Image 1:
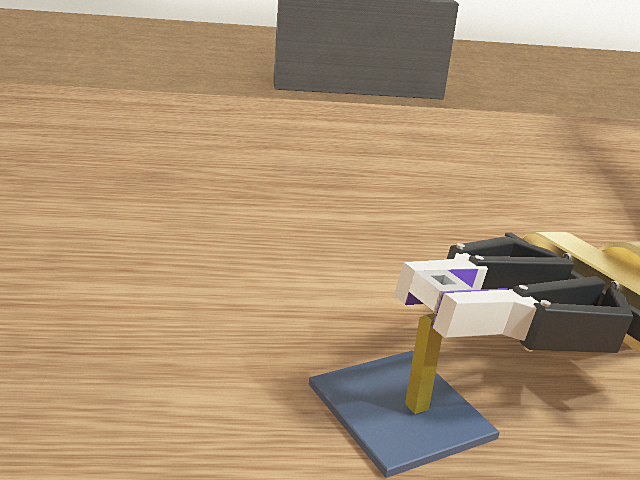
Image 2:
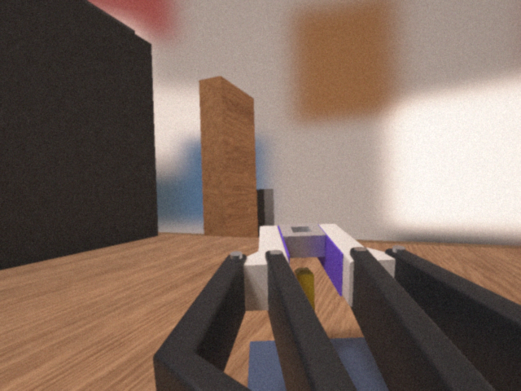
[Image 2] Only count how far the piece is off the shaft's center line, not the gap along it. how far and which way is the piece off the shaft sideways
1 mm left

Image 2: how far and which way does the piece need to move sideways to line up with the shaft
1 mm right

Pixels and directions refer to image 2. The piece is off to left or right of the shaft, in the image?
Left

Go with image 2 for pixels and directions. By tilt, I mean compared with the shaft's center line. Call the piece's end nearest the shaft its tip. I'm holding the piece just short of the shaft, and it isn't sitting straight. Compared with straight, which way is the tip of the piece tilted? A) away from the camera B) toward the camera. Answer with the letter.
A

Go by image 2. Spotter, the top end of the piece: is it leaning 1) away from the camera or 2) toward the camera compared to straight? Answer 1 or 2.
2
